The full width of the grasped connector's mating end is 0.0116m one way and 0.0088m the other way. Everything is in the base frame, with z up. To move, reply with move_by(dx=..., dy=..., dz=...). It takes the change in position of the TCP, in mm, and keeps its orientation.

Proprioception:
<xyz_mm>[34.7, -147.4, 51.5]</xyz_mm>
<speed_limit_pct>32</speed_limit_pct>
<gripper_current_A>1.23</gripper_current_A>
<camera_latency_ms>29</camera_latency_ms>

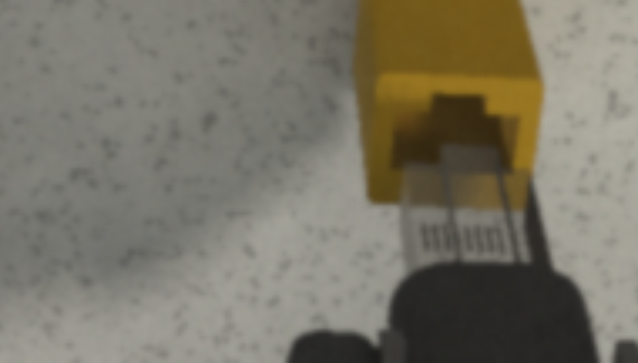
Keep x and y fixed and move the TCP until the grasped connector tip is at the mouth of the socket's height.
move_by(dx=0.0, dy=0.0, dz=-7.0)
